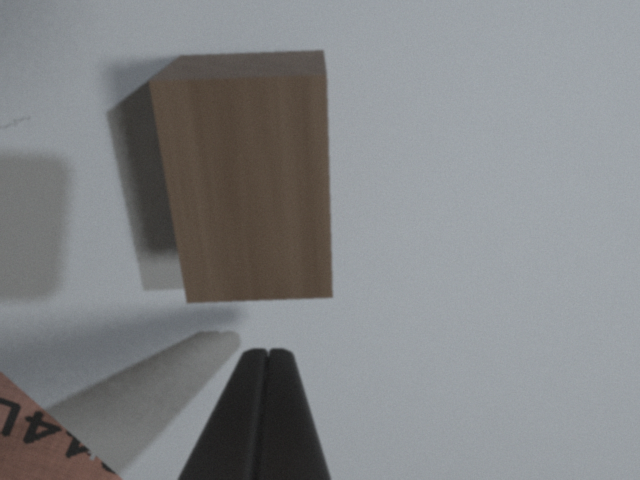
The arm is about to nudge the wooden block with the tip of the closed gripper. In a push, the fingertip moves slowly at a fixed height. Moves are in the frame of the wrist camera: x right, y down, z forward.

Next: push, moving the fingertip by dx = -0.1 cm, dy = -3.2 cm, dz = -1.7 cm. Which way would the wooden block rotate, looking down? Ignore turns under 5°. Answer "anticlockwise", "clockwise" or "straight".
straight
